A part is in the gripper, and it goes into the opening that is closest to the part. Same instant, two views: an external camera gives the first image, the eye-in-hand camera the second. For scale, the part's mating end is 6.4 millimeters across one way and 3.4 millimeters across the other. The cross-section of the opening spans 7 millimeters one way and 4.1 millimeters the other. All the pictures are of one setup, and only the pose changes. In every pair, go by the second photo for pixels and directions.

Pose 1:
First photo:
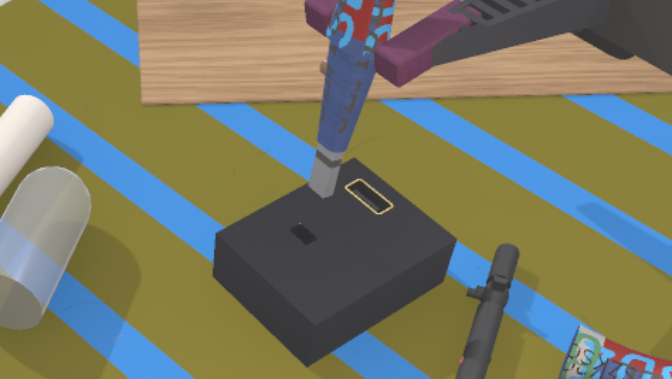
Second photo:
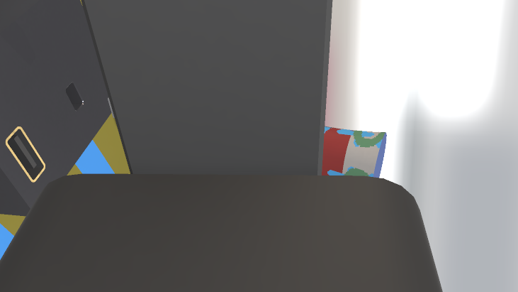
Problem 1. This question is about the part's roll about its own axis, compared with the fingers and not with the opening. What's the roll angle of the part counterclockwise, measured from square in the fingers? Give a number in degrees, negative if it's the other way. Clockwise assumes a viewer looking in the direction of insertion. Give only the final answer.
0
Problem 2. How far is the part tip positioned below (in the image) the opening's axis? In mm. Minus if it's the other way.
2.0
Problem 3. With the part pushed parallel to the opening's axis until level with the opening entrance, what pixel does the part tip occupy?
(68, 103)

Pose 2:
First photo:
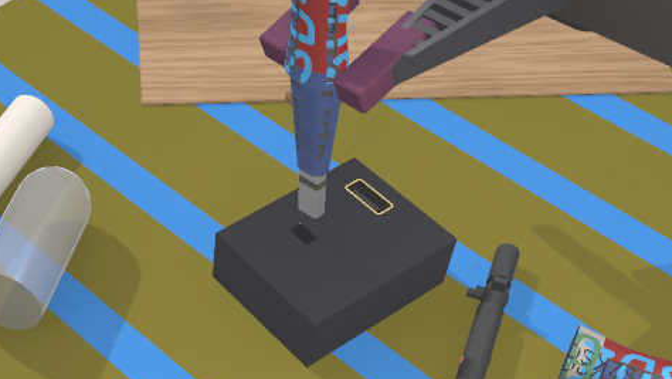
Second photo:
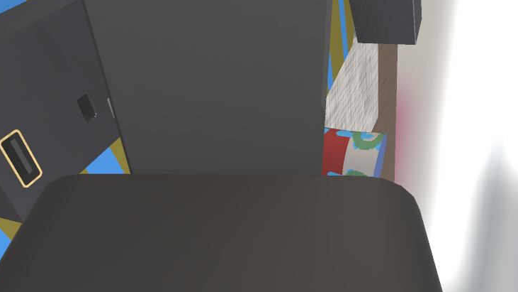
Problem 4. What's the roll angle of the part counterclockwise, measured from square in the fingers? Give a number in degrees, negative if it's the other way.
4
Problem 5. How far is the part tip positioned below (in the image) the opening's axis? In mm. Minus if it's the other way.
-1.5
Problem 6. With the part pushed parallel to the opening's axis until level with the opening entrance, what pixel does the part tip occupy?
(85, 102)

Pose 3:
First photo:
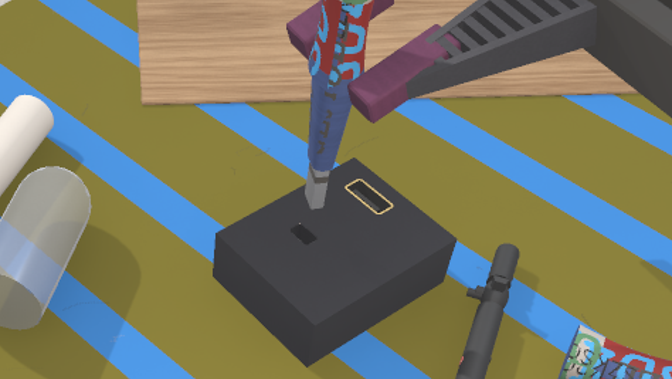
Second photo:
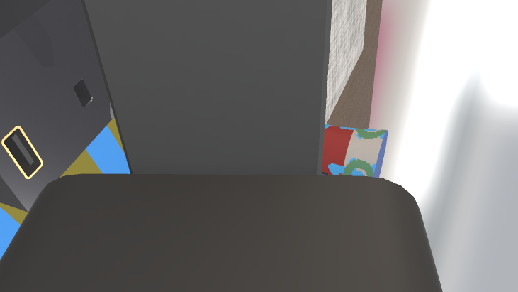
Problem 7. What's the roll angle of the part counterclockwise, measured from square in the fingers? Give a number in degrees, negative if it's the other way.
-18
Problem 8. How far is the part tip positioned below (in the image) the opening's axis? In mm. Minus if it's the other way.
1.1
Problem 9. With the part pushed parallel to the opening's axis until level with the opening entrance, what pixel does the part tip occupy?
(79, 96)

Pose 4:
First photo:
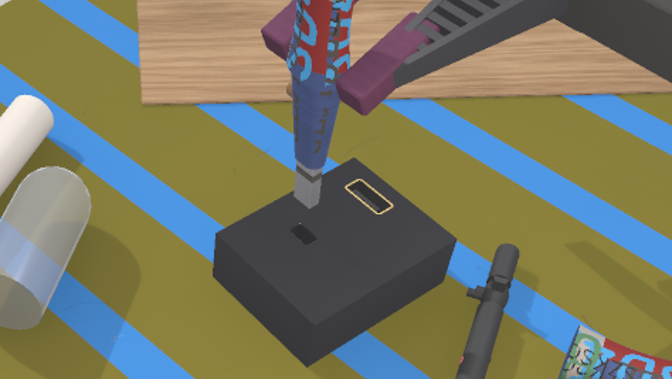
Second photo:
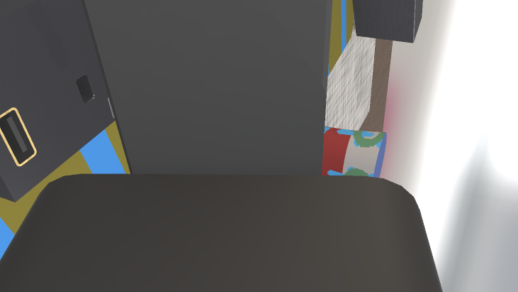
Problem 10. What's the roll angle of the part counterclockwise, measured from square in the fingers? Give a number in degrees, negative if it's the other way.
0
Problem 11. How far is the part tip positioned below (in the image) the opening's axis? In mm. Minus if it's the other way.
2.5
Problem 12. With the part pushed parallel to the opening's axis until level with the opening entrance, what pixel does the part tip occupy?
(84, 98)

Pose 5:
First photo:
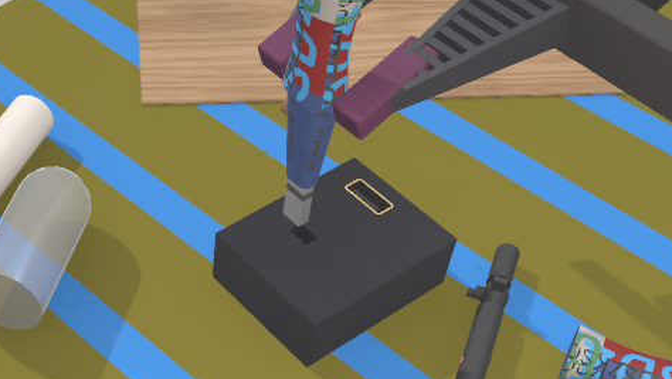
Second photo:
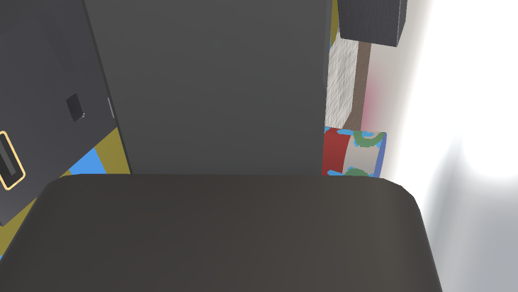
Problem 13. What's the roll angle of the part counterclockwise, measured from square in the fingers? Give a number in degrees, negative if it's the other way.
0
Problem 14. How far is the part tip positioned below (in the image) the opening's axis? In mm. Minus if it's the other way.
-3.1
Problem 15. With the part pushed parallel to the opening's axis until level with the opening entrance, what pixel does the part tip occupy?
(86, 98)
